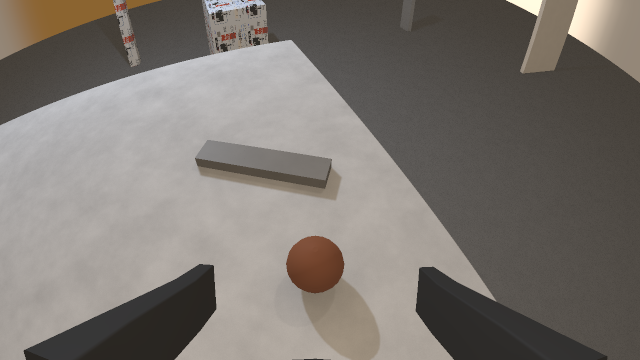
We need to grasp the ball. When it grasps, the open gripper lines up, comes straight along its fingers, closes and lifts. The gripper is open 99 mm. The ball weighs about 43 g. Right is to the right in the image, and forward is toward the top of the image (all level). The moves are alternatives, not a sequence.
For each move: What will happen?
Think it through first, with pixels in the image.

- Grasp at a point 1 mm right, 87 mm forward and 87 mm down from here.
Open fingertips: (259, 239) and (376, 240)
Their height above the table: 54 mm
Way in: clear.
The fingers overlap it by 7 mm from their tips.
They meet a corner or a slope.
That's too steep for friction to hold.
Answer: It slips out of the fingers as they lift.

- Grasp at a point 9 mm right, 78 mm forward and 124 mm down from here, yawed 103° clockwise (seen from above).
Open fingertips: (313, 320) and (336, 228)
Their height above the table: 17 mm
Way in: clear.
The fingers overlap it by 39 mm from their tips.
Width at the pads: 51 mm
Once gripped, the pads press on it head-on.
Weight: about 43 g
Center of mass: (315, 264)
The pads can hold that.
Answer: It's held firmly, and lifts cleanly.
